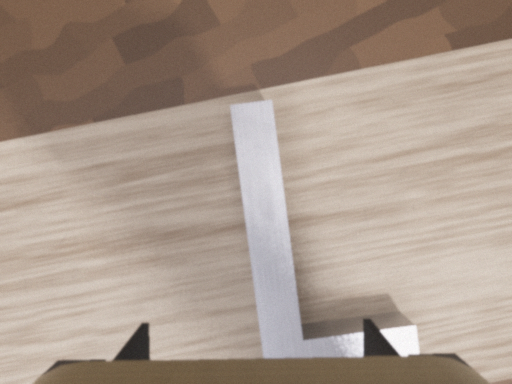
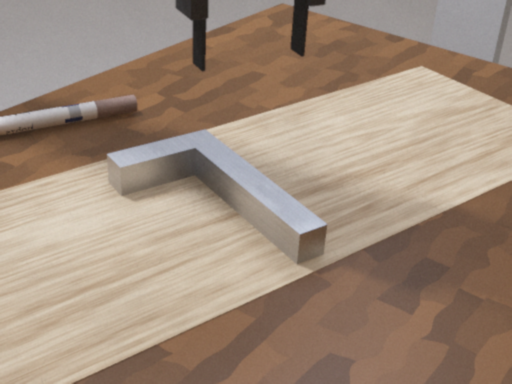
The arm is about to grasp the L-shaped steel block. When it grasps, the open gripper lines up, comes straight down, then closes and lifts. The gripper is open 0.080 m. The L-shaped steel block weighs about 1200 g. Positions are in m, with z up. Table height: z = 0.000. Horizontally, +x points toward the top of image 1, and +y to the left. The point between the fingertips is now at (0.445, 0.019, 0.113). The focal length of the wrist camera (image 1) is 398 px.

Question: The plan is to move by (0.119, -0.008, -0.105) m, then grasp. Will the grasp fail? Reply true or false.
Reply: true

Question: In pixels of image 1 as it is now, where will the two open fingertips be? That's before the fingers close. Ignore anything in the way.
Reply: (204, 88) and (331, 87)

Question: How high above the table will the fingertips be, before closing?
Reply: 0.009 m

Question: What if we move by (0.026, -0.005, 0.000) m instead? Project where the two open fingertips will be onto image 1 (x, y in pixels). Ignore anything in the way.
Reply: (162, 274) and (376, 271)
